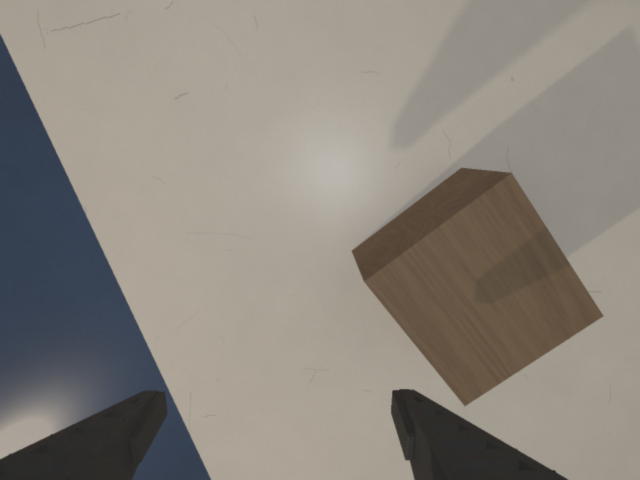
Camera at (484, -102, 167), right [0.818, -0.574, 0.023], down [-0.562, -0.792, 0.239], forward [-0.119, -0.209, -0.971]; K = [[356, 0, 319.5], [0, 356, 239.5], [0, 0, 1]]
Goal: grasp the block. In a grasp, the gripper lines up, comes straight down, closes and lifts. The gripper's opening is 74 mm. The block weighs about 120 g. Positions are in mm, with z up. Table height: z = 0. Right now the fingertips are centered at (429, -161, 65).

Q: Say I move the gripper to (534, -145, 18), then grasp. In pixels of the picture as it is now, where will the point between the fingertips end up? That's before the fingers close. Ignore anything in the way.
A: (468, 168)

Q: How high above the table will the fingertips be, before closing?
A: 18 mm

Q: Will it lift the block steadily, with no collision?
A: No
